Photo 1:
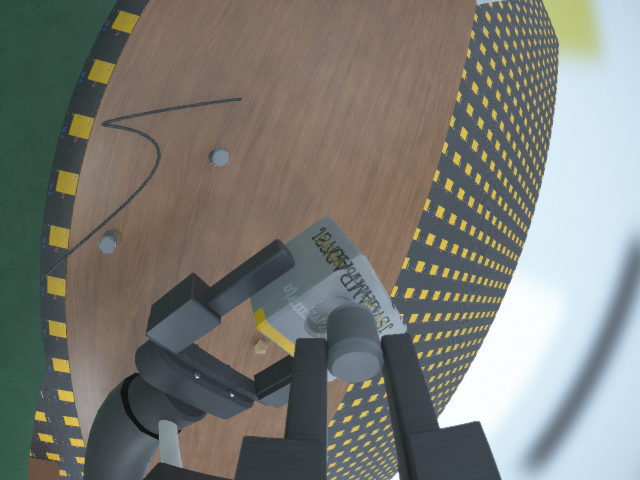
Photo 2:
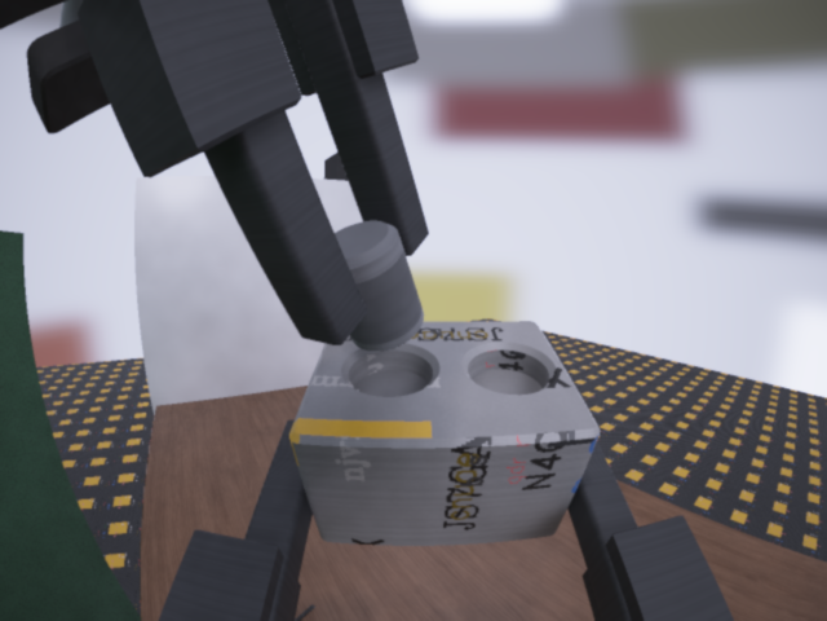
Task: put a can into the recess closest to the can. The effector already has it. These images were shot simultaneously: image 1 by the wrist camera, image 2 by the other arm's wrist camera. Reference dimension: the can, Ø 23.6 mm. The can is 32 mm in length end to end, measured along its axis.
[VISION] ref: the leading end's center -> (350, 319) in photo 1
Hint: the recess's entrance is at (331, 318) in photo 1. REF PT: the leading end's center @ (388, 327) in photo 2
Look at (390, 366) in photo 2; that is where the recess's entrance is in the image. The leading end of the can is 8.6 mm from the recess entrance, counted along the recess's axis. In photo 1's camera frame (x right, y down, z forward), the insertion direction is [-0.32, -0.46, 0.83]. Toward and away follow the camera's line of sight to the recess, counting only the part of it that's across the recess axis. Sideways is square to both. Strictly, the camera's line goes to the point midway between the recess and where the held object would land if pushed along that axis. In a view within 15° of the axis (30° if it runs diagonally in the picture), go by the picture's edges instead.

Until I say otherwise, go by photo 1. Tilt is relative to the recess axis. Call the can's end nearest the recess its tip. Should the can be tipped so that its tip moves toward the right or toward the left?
Its tip should move toward the left.
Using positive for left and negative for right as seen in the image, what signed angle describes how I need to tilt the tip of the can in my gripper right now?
16°
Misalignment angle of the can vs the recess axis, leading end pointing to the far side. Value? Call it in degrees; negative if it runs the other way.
13
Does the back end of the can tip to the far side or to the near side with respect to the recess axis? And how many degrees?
Near side, 13°
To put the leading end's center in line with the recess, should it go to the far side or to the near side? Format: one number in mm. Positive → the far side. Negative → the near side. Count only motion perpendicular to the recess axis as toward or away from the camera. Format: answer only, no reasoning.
2.0
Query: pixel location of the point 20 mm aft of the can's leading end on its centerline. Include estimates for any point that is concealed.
(353, 347)
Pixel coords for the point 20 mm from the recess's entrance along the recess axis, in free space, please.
(345, 346)
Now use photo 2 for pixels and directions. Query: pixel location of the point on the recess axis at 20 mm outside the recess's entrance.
(388, 305)
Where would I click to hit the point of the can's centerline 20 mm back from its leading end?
(367, 275)
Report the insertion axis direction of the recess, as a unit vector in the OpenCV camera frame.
[0.00, 0.91, 0.42]
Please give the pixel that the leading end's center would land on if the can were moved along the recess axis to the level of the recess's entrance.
(389, 351)
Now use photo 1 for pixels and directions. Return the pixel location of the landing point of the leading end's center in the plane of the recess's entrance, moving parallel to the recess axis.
(344, 308)
